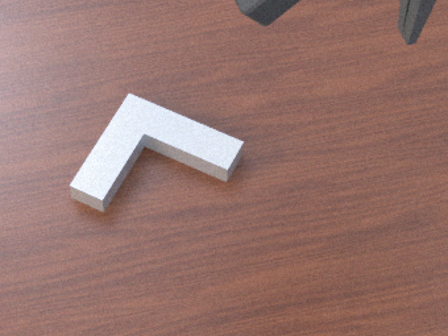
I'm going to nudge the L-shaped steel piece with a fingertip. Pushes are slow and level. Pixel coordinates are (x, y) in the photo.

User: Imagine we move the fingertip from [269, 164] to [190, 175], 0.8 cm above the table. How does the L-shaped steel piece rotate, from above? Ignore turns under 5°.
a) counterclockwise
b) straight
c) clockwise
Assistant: c
